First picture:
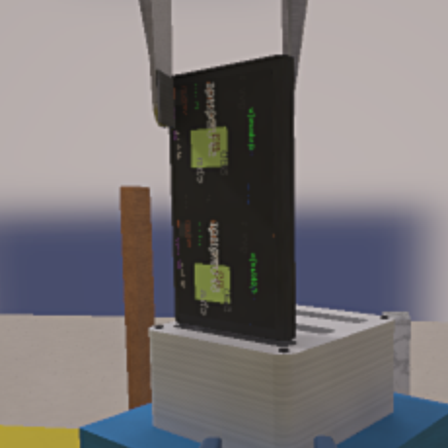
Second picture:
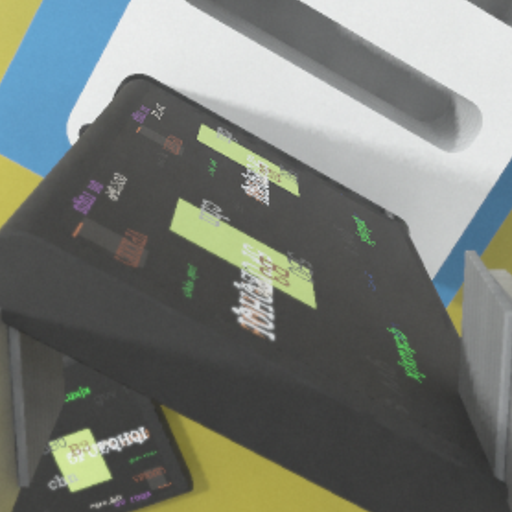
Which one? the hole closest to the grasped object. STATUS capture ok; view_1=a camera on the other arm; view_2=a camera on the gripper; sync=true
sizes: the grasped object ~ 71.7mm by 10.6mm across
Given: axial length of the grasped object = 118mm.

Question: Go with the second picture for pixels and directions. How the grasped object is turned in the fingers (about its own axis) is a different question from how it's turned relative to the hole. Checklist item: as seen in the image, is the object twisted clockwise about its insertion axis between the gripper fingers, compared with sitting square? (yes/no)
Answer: Yes
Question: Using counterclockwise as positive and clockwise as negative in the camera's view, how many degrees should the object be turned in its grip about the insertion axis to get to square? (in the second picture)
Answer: +30°
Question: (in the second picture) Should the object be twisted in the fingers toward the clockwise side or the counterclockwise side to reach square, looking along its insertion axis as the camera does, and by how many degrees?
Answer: the counterclockwise side, 30 degrees
